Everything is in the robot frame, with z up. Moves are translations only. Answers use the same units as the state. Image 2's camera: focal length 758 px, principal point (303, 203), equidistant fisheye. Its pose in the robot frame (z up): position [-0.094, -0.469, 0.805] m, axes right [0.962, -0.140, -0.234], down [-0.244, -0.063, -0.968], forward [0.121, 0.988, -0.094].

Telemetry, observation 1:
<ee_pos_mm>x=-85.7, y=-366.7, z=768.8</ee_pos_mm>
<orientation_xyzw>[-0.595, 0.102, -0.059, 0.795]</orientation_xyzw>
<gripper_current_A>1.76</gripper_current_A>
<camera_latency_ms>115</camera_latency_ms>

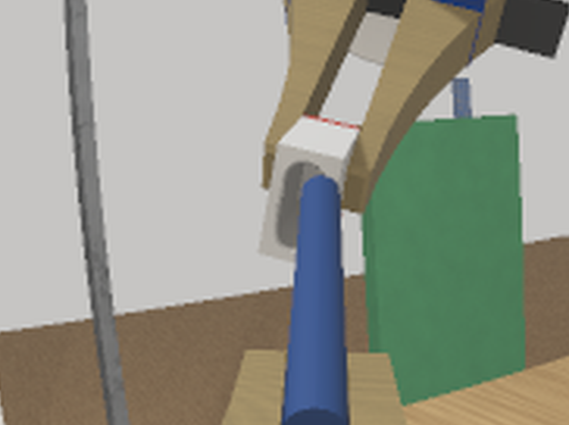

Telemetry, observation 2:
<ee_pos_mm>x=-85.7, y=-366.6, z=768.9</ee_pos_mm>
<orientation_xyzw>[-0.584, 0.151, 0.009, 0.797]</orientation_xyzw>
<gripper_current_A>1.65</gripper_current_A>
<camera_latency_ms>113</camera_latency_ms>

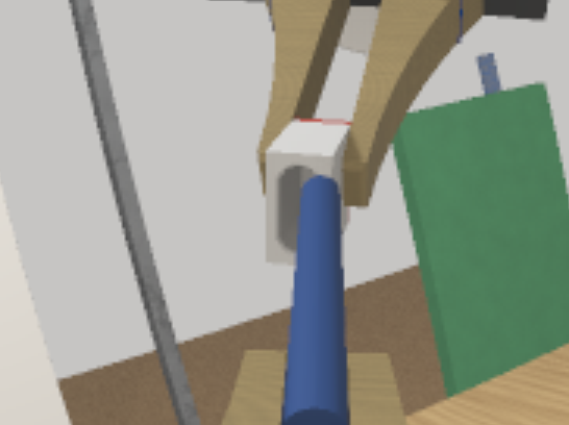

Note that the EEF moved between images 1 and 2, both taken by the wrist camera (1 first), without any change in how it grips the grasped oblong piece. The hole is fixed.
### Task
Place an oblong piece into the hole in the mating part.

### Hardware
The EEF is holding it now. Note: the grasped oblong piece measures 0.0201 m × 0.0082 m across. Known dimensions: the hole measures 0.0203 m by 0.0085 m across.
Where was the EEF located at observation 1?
x=-85.7, y=-366.7, z=768.8
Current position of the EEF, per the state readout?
x=-85.7, y=-366.6, z=768.9
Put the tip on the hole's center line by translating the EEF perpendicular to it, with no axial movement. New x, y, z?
x=-90.0, y=-365.2, z=771.3
